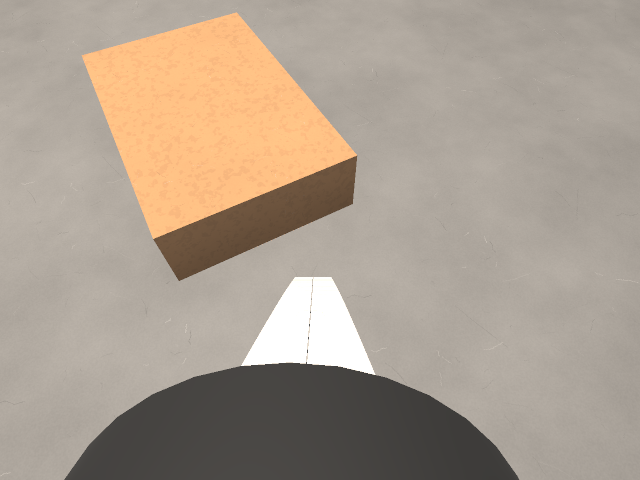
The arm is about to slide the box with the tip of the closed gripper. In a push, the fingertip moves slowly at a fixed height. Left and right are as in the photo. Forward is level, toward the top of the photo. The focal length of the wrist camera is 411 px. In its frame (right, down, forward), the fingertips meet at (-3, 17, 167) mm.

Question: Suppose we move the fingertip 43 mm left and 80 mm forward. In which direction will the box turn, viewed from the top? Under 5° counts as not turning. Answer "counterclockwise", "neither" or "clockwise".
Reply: neither
